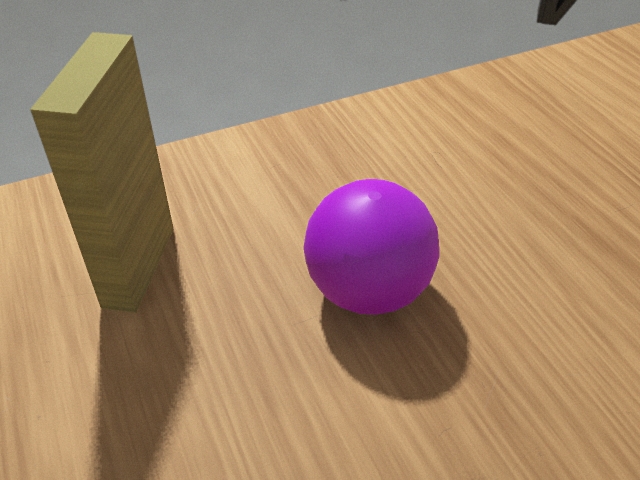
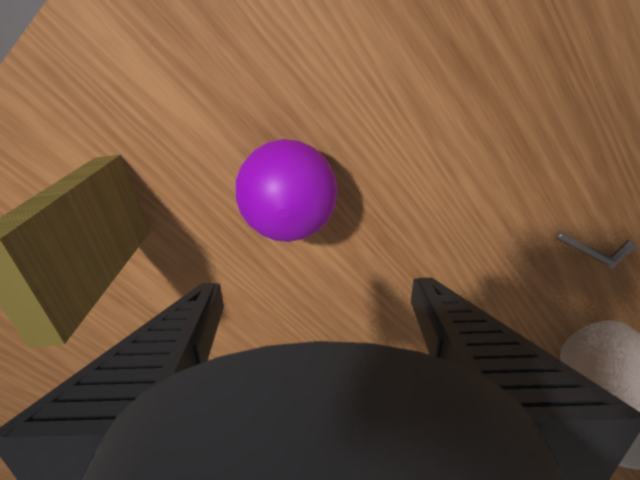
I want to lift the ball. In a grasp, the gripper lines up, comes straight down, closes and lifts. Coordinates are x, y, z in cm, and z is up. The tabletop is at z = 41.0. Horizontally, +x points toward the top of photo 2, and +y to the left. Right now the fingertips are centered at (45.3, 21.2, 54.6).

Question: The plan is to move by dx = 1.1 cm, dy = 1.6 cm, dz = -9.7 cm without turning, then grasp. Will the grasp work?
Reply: No

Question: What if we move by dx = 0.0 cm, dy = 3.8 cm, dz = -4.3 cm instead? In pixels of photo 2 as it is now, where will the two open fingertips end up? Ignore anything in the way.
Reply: (152, 231) and (298, 228)

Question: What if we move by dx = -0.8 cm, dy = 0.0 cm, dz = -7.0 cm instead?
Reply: (252, 219) and (377, 216)

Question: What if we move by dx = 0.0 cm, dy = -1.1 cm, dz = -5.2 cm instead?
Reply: (271, 221) and (410, 217)

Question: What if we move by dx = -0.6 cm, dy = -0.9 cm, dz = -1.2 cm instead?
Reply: (257, 286) and (428, 282)
